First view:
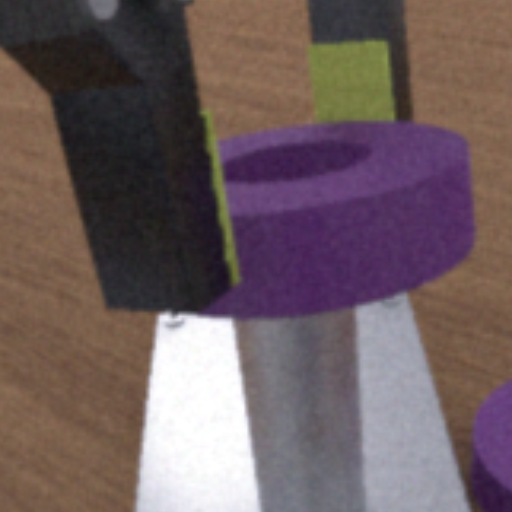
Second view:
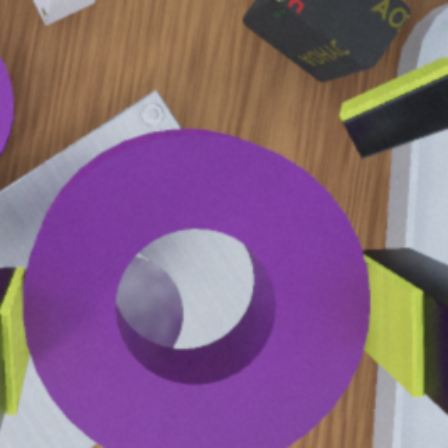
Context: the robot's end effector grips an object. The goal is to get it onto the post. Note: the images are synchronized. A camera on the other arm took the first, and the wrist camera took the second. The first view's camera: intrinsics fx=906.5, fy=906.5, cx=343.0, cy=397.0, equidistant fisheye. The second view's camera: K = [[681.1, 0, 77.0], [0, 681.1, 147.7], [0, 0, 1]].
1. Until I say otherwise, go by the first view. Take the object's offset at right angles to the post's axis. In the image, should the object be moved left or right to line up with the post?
Left
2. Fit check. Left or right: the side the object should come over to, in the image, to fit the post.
Left
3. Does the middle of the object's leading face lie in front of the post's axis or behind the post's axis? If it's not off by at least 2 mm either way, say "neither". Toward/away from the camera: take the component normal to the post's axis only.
In front
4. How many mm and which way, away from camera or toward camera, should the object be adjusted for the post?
12.0 mm away from the camera.
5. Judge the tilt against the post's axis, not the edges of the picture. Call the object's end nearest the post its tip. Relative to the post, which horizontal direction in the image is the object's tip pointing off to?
Right
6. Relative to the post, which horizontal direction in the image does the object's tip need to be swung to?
Left
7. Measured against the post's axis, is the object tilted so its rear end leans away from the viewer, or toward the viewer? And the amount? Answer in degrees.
9° away
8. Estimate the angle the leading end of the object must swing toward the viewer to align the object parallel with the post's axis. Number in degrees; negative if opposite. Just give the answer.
-9
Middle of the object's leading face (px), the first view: (304, 249)
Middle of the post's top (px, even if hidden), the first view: (291, 283)
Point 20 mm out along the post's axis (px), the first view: (282, 186)
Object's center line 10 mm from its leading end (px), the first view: (296, 193)
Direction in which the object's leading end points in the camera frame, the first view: [0.12, 0.87, 0.48]
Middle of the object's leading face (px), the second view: (182, 280)
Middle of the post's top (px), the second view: (126, 314)
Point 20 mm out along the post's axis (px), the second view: (144, 337)
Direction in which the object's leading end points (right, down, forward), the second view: [0.02, -0.09, 1.00]
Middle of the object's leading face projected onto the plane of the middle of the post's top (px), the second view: (167, 270)
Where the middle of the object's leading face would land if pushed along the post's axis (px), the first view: (309, 316)
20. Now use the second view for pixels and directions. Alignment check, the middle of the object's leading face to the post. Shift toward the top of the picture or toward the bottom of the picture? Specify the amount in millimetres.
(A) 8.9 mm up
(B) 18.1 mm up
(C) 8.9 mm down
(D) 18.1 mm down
C
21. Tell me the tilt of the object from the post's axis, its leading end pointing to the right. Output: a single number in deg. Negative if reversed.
6
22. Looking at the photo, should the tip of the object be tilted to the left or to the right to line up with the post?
To the left.
